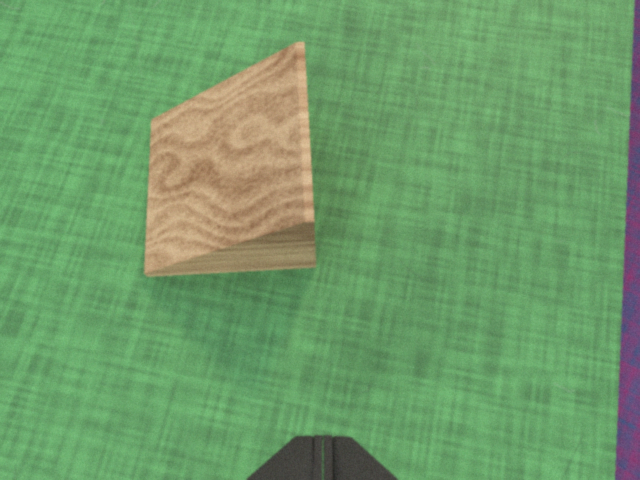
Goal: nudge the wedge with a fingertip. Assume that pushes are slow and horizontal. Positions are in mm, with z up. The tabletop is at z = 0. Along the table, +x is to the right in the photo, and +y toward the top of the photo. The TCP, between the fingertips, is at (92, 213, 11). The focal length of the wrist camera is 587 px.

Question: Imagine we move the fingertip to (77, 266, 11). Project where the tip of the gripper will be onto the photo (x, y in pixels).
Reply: (264, 221)

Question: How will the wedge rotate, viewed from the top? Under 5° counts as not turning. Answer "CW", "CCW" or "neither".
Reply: neither
